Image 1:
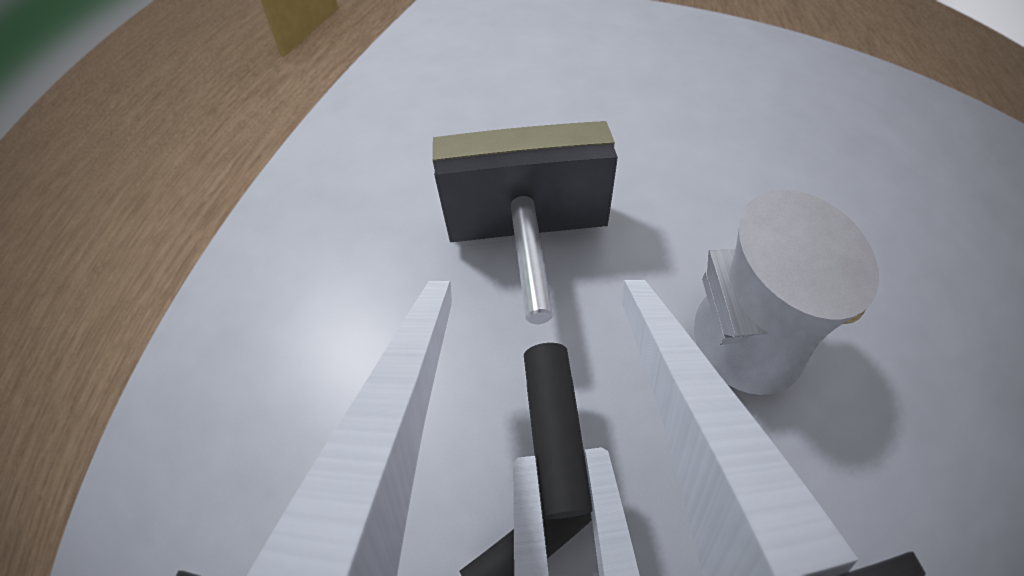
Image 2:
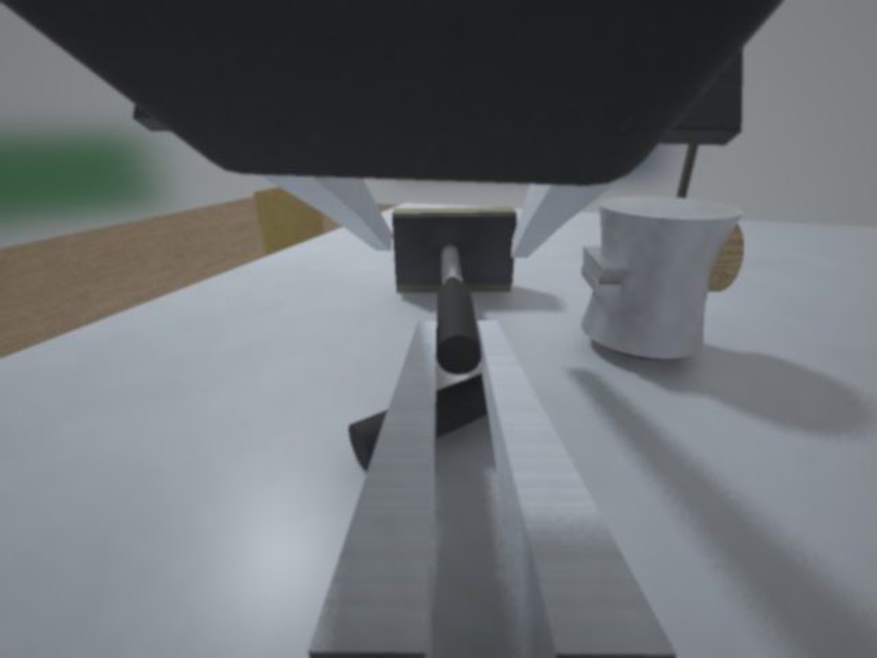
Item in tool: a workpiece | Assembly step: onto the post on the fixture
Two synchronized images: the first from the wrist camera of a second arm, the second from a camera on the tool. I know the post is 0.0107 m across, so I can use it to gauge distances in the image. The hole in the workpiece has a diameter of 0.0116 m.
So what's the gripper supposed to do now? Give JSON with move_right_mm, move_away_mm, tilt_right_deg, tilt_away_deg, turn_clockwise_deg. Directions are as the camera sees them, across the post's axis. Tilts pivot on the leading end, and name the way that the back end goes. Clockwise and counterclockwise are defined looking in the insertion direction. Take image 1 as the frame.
{"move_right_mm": -0.3, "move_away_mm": 0.0, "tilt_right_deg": 0, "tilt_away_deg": 0, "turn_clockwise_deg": 0}
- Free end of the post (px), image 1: [539, 318]
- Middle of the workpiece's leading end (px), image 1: [545, 352]
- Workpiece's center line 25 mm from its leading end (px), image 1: [554, 416]
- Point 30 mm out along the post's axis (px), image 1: [550, 390]
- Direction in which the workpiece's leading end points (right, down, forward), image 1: [-0.09, -0.82, 0.57]
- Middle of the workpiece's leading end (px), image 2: [454, 295]
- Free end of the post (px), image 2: [452, 284]
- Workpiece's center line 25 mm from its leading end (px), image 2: [455, 316]
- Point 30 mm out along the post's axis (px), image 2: [454, 307]
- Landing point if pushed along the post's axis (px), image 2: [453, 284]
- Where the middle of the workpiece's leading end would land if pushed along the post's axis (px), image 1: [540, 318]
